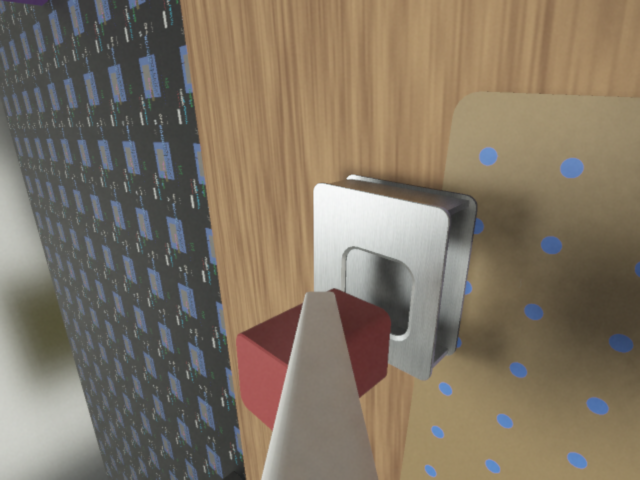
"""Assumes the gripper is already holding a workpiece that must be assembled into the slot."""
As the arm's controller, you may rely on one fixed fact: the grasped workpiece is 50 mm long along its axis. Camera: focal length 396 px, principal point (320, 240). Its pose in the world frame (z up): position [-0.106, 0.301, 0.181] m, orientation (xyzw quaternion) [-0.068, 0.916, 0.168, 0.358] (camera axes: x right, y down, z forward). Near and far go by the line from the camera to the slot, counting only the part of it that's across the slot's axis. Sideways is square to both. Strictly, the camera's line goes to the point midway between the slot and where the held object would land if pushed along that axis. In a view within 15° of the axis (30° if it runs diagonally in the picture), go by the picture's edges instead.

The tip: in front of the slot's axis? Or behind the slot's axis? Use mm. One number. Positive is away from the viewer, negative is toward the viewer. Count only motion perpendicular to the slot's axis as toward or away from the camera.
-12.0

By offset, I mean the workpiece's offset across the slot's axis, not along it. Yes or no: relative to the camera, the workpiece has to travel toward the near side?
No

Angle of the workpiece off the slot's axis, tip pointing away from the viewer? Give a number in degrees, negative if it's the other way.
-1

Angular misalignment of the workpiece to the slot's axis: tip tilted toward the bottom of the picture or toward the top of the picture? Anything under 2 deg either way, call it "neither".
neither

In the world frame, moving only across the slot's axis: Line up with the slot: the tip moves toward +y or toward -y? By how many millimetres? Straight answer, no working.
+y, 1.1 mm

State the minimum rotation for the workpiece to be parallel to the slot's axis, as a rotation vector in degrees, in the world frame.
[0, -2, 0]

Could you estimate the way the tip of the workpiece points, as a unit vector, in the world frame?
[-0.03, 0.00, -1.00]

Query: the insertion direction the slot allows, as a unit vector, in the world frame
[0.00, 0.00, -1.00]
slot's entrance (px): (374, 292)
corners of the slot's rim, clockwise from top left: (344, 246), (412, 268), (405, 342), (342, 313)
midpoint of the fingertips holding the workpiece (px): (320, 344)
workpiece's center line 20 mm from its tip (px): (325, 352)
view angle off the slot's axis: 43 deg
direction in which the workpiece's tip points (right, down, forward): [0.70, -0.25, 0.67]
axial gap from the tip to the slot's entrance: 34.9 mm
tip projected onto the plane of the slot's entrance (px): (401, 301)
